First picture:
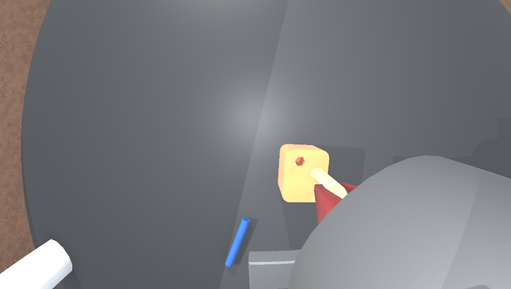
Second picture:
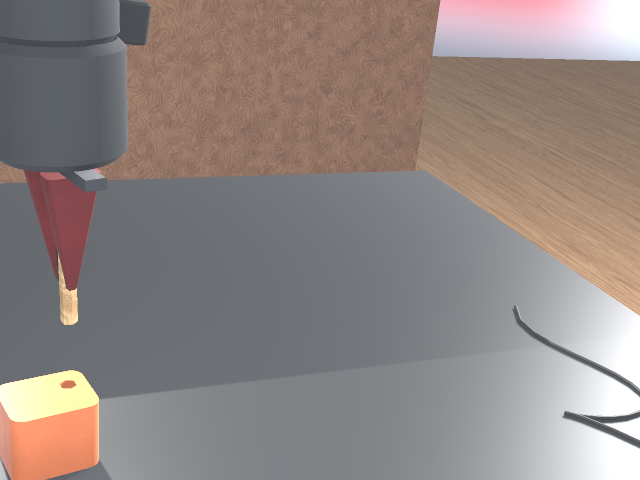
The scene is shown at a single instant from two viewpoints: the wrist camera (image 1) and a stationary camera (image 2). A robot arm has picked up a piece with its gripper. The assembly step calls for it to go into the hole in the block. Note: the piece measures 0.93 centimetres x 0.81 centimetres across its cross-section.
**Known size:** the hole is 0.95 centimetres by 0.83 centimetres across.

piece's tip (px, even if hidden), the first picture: (316, 173)
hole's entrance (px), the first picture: (300, 161)
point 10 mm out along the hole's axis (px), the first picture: (302, 164)
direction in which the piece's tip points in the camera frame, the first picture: [-0.04, -0.16, 0.99]
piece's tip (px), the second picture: (69, 321)
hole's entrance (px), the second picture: (68, 384)
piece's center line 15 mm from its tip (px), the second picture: (68, 298)
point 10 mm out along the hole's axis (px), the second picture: (67, 369)
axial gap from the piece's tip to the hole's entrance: 42 mm
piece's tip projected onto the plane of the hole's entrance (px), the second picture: (69, 386)
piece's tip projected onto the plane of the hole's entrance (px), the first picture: (303, 161)

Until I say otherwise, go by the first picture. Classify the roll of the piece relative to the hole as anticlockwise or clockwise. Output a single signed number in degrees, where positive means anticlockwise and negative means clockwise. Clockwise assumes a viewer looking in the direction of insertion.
4
